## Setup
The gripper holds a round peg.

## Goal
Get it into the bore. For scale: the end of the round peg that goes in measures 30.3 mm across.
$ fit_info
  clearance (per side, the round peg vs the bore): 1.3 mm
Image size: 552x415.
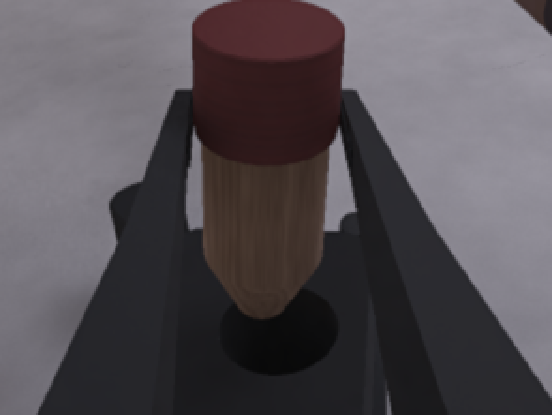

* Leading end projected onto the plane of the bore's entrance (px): [265, 330]
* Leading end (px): [261, 301]

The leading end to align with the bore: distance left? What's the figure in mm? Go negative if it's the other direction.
-4
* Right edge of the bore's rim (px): [337, 320]
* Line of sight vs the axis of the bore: 44°

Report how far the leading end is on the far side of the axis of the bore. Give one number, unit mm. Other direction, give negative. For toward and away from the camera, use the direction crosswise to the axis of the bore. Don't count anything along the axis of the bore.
-1
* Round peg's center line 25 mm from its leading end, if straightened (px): [251, 227]

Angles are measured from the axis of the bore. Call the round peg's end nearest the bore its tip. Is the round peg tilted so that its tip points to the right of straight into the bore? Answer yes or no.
no

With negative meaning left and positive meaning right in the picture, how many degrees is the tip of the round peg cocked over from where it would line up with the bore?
-7°
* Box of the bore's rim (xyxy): [218, 285, 338, 375]
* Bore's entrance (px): [278, 327]
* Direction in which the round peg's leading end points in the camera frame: [0.00, 0.87, 0.50]
